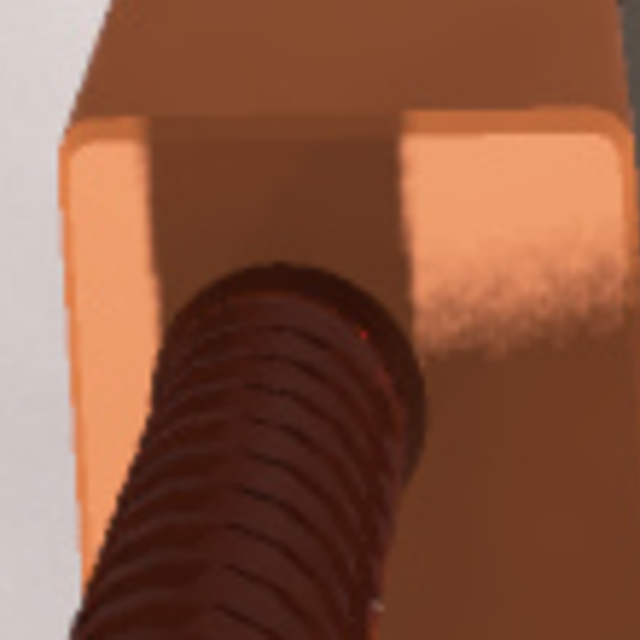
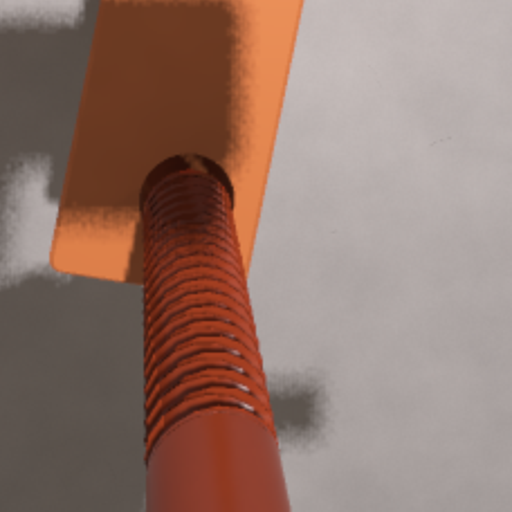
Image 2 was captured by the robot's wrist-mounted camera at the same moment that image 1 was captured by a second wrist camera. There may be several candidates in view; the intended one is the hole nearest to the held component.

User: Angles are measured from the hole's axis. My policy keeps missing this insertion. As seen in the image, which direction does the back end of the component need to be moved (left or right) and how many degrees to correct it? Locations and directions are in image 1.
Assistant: Right, 5 degrees
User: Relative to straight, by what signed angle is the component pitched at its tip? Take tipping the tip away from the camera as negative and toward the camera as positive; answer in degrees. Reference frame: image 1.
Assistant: -3°
